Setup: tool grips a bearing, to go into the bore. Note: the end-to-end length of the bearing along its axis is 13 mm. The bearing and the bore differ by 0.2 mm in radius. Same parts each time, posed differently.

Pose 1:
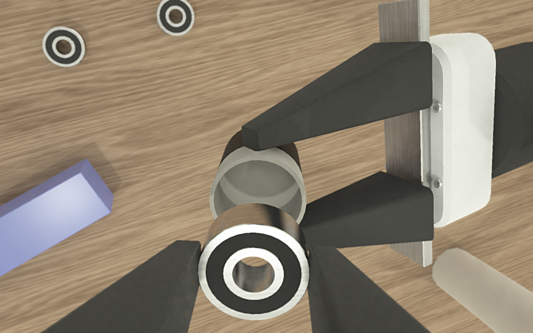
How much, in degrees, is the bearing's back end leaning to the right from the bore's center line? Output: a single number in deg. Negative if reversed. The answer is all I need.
0.0

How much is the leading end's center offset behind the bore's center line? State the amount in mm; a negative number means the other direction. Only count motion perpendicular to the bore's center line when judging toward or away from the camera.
+4.5

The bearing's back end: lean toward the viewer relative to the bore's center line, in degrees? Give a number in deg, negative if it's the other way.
0.0
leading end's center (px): (255, 249)
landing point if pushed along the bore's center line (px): (258, 213)
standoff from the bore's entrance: 25.5 mm

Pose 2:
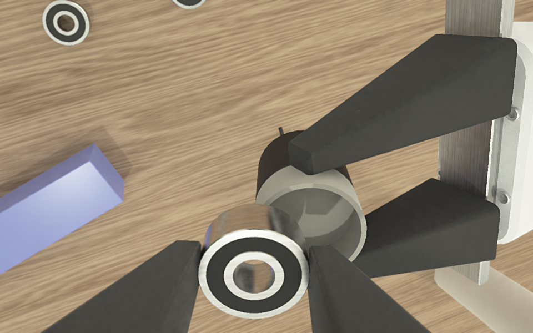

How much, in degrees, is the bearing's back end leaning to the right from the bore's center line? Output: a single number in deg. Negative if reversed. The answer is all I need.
+2.0

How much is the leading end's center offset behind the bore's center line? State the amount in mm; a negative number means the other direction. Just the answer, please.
+2.9

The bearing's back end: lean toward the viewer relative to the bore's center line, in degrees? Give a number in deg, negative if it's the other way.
0.0
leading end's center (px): (254, 248)
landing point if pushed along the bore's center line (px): (254, 242)
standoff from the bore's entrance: 3.1 mm

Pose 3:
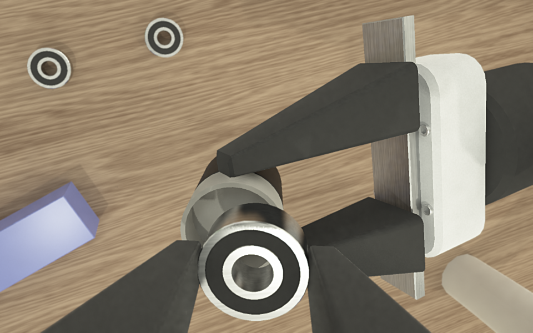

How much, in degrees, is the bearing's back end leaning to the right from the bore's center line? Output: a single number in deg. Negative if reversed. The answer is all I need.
-2.9
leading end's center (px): (256, 250)
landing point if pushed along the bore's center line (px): (257, 233)
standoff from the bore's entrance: 11.7 mm

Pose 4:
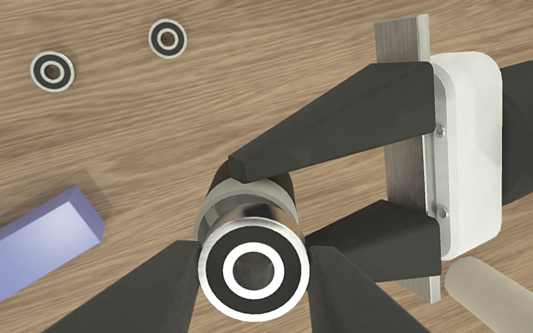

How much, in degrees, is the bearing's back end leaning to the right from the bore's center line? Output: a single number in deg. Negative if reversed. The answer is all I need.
-0.5

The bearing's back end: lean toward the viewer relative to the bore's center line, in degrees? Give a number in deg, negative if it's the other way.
+5.0
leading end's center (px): (255, 251)
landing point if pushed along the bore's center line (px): (256, 240)
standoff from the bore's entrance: 7.8 mm
